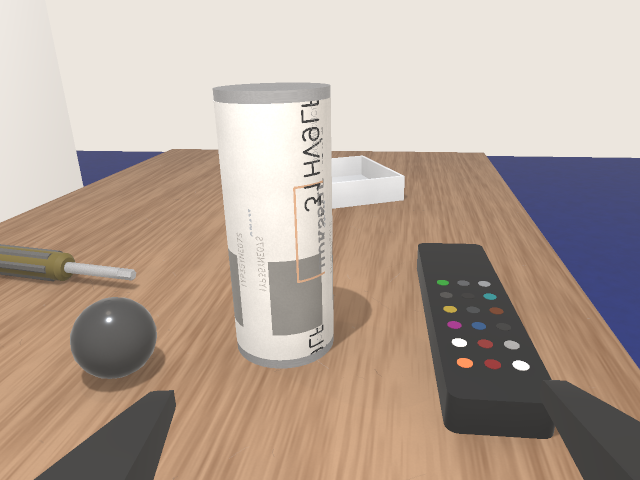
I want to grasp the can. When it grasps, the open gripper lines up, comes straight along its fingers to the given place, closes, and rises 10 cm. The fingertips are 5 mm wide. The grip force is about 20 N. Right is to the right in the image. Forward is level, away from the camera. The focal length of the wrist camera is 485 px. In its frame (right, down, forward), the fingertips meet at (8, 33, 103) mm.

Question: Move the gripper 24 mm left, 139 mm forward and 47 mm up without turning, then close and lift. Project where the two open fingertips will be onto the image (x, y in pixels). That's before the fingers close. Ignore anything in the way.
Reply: (194, 102) and (370, 98)

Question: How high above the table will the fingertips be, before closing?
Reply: 128 mm

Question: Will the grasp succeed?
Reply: Yes.

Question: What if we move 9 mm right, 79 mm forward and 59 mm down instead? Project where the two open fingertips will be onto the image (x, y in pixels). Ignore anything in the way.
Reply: (269, 385) and (459, 380)

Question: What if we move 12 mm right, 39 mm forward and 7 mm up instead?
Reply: (254, 283) and (530, 276)

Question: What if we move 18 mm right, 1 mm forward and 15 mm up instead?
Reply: (254, 335) and (638, 326)

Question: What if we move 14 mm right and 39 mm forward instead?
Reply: (260, 305) and (531, 299)

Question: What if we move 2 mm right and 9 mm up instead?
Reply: (179, 361) and (557, 351)

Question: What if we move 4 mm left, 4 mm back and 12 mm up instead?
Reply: (140, 363) and (538, 352)
